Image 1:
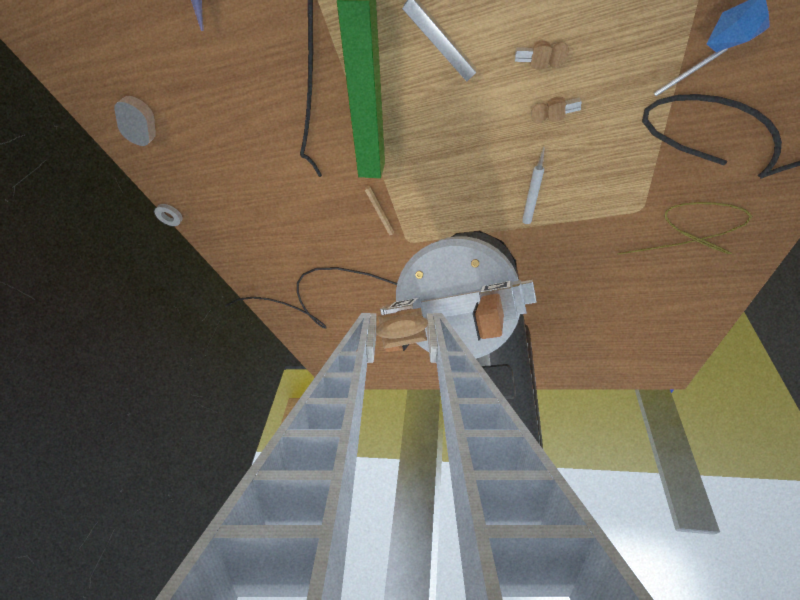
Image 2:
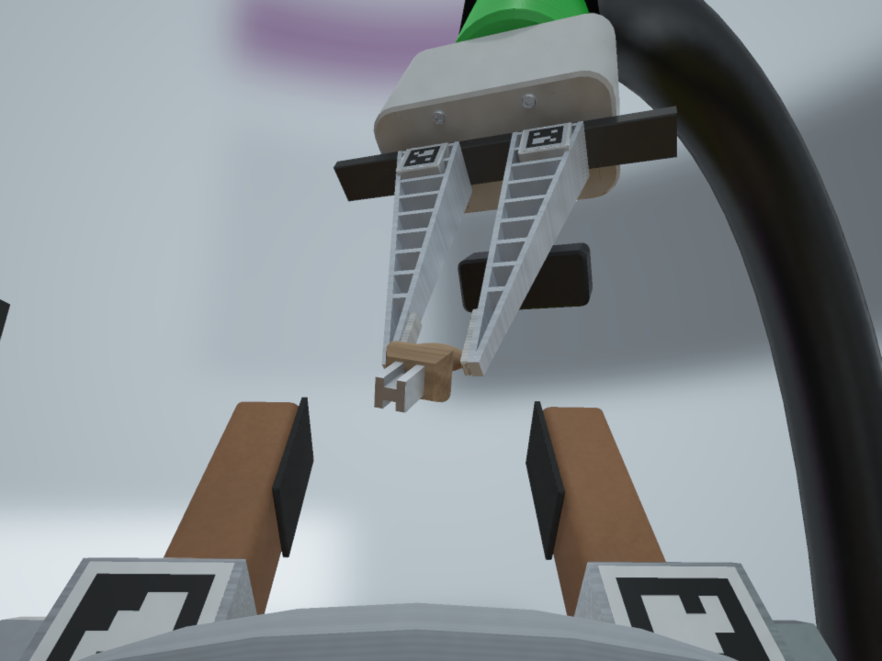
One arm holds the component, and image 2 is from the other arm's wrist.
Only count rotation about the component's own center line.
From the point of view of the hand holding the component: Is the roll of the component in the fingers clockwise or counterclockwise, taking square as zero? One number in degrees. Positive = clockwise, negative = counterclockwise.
-11
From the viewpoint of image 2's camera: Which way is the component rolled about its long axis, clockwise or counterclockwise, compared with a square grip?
clockwise
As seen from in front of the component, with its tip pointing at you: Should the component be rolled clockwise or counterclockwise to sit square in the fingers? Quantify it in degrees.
counterclockwise, 11°
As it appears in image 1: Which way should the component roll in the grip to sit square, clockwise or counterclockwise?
clockwise
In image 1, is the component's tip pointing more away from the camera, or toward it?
away
